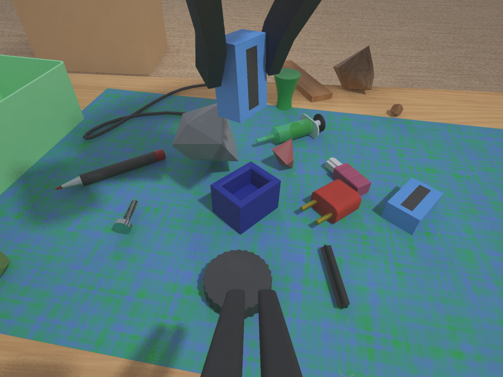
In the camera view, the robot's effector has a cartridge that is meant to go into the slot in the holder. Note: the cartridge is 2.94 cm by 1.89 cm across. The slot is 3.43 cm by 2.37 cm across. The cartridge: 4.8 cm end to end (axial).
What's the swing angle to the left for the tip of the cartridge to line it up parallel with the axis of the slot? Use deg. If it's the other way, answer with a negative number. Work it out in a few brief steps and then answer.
Tip at (243, 111)
30 mm back along its center line: (240, 66)
If it were straight, that would be at (243, 67)
The difference has a component of 3.1 px to the left
At about 1.62 px/mm, that's 3.1 / 1.62 = 1.9 mm
Its back end leans asin(1.9 / 30) = 4° that way, so its tip points to the right
Final answer: 4
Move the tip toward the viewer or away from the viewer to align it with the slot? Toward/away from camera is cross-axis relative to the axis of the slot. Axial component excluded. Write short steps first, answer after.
Tip at (243, 111), slot at (246, 182)
Gap along the axis ≈ 69.6 mm
Pushed straight in, it lands at (242, 187)
Its miss has a component of 5.0 px toward the viewer
Scale that way ≈ 0.8 px/mm
Offset = 5.0 / 0.8 = 6.2 mm
Final answer: Away
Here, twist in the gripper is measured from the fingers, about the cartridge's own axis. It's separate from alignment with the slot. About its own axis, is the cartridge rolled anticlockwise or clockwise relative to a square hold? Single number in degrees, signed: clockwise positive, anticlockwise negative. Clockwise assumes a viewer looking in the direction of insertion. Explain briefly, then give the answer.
Across its tip, its midline runs from (232, 108) to (254, 114)
Square in the fingers, that would run from (236, 106) to (250, 116)
So it's rolled about 23° anticlockwise
Final answer: -23
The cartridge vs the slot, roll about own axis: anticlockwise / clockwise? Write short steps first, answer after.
Across its tip, its midline runs from (232, 108) to (254, 114)
Matched to the slot, that would run from (233, 107) to (252, 115)
So it's rolled about 8° anticlockwise
Final answer: Anticlockwise
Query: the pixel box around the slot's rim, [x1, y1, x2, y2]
[221, 167, 270, 199]
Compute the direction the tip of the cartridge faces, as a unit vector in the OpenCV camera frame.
[0.04, 0.78, 0.63]
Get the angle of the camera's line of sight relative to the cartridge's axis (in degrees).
65°
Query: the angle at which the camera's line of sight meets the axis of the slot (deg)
49°
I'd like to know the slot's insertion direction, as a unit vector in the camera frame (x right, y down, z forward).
[-0.02, 0.74, 0.68]
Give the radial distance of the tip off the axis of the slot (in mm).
6.7 mm
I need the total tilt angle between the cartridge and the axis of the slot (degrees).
5°
